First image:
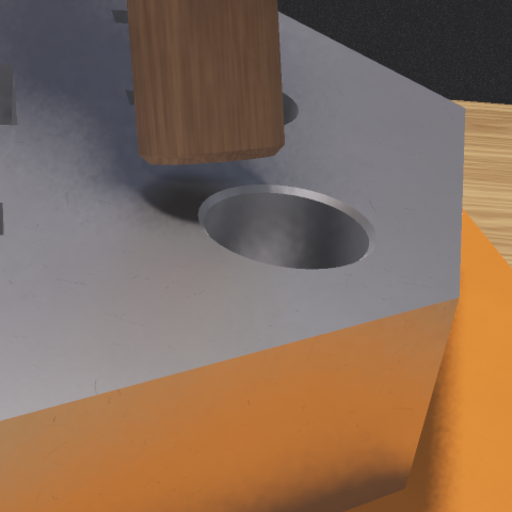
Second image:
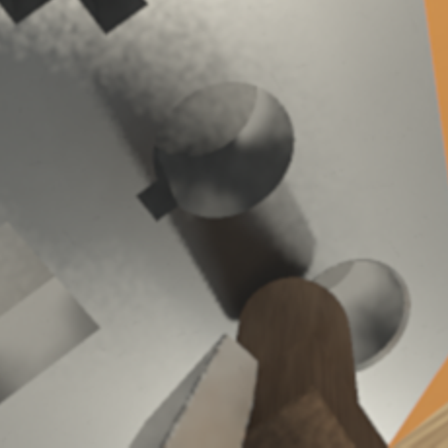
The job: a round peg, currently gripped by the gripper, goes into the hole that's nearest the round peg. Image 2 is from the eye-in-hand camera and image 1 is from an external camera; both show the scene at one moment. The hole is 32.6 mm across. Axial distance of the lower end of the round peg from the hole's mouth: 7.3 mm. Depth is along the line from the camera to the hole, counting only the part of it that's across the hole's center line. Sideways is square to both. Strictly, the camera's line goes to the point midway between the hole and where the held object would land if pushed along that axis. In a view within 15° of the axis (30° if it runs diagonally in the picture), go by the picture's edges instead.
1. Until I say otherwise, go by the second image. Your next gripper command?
Swing the round peg's rear end 9° right and 21° to the far side, pivoting on its leading end. Shift the round peg 15 mm right and 12 mm to the far side. Then guide it straight in.
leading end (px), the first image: (212, 159)
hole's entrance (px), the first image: (287, 224)
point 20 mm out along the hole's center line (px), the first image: (304, 128)
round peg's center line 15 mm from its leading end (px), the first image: (207, 82)
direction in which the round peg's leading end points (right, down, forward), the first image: [0.07, 0.98, 0.19]
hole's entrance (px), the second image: (351, 317)
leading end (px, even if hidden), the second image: (293, 332)
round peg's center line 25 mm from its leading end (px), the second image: (292, 371)
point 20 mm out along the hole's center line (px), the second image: (378, 363)
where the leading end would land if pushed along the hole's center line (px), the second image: (285, 316)
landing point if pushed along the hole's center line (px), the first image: (207, 191)
